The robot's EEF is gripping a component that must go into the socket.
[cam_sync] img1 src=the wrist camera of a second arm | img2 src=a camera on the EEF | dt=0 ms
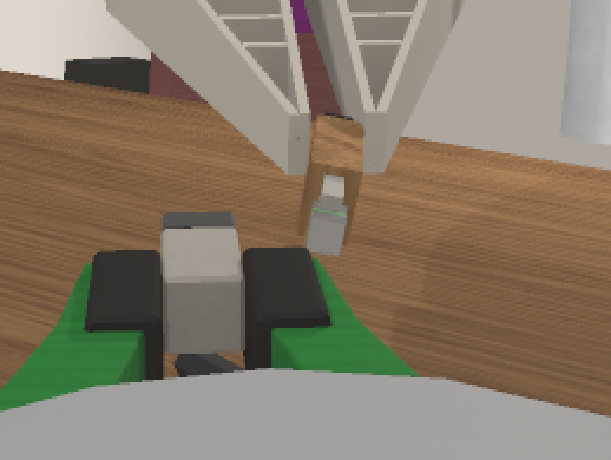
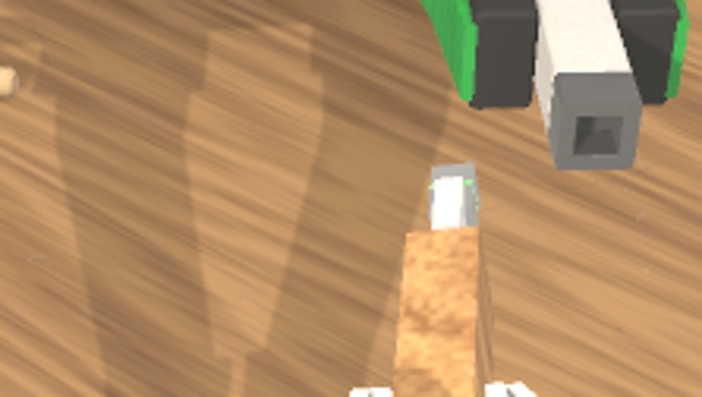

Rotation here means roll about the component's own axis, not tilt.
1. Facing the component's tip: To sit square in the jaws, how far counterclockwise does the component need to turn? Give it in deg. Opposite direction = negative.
+12
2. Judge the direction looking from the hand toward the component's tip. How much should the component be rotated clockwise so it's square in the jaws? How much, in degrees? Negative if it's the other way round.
+12
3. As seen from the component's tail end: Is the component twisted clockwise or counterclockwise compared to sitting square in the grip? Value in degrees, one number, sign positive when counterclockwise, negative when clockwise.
+12
